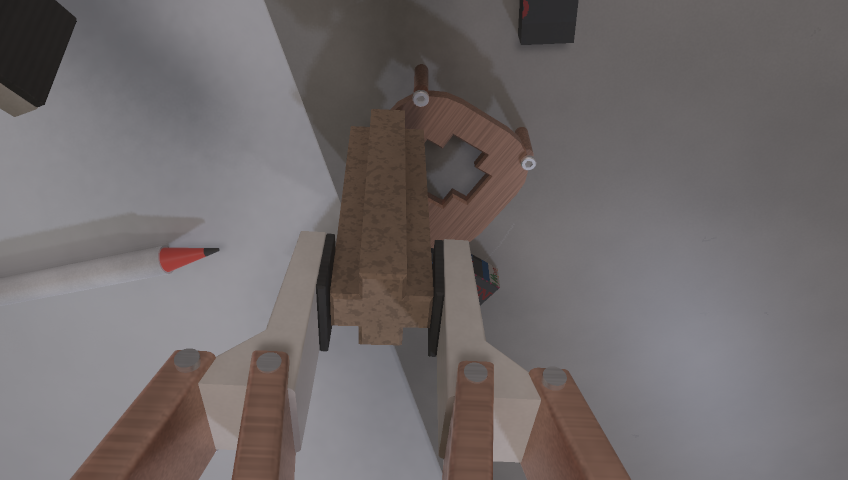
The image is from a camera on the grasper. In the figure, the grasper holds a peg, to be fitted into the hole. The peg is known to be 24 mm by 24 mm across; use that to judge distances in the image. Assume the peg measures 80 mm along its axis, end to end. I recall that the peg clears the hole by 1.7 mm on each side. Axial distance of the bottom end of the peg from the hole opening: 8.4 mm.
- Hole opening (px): (447, 173)
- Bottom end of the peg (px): (386, 140)
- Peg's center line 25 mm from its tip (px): (385, 182)
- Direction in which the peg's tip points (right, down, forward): [-0.03, -0.64, 0.77]
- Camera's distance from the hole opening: 22.4 cm
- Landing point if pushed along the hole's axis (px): (388, 128)
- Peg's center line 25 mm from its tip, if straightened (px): (382, 182)

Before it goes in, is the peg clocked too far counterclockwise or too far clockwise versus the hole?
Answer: counterclockwise

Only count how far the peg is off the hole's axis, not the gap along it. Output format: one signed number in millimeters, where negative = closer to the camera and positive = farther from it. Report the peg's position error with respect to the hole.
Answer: -17.8

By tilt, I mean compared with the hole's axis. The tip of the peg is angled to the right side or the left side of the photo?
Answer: It is angled to the left side.
